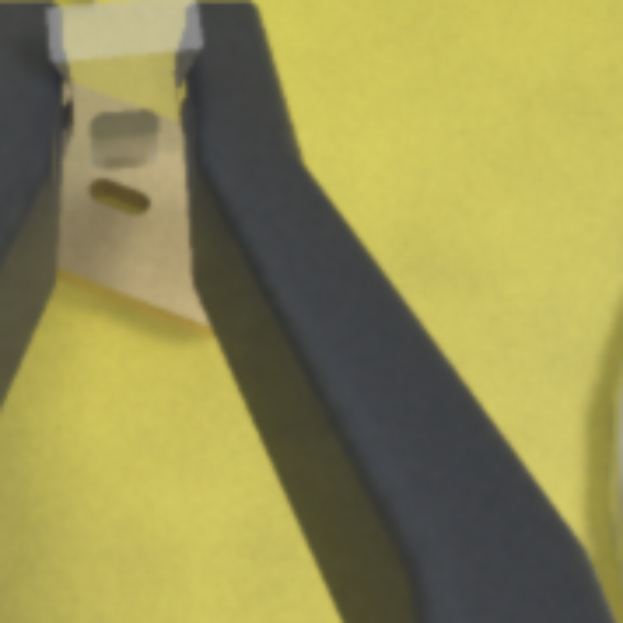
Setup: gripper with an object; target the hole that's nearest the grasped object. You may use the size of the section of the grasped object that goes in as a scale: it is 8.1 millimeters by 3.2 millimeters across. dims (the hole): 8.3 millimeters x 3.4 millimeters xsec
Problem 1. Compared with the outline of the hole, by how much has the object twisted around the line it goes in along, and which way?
Anticlockwise, 28°.

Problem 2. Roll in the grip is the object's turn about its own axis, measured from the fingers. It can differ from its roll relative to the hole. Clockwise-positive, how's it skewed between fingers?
-6°

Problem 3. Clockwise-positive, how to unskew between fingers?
+6°

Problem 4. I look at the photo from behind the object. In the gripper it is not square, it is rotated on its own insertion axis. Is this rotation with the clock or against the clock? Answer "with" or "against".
against

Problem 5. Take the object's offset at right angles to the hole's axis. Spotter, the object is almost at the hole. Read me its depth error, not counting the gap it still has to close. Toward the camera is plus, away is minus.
-2 mm
